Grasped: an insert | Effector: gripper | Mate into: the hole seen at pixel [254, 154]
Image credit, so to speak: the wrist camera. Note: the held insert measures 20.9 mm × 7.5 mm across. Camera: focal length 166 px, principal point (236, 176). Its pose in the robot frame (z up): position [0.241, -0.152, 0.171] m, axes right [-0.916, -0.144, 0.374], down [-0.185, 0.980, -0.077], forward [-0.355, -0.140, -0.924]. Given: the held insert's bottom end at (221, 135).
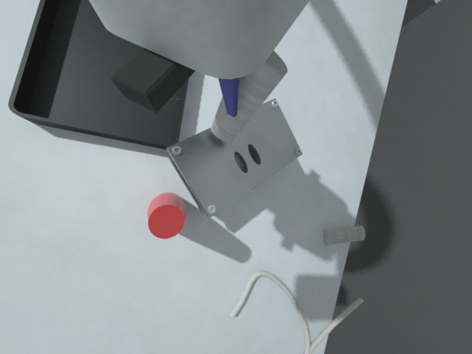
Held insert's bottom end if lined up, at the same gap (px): (258, 152)

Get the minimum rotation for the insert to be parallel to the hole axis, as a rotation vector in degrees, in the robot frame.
[-5, -5, 0]

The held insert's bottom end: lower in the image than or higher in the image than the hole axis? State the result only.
Higher

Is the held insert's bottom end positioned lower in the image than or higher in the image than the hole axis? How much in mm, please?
Higher, 11.4 mm

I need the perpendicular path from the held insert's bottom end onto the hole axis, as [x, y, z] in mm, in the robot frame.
[-36.4, 5.8, 0.0]

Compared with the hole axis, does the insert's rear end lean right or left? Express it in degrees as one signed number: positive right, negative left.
-4

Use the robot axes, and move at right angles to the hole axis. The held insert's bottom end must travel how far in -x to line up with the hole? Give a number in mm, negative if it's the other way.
36.4
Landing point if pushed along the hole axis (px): (218, 138)

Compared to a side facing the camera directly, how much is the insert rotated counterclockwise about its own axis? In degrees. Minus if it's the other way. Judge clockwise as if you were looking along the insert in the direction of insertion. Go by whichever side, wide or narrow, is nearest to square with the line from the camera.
-5
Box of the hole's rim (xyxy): [247, 144, 260, 164]
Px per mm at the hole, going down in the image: 1.0

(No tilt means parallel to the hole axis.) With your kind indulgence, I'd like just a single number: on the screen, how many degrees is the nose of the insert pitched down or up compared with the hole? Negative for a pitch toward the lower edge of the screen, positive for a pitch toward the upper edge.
-5°

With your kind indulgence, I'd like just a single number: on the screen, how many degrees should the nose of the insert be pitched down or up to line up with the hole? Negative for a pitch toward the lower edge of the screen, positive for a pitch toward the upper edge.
+5°
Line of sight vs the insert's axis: 27°

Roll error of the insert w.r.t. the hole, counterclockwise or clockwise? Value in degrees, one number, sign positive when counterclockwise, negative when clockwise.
26

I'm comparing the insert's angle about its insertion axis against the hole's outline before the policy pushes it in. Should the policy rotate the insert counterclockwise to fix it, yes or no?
No.
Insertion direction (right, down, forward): [-0.37, 0.08, 0.92]
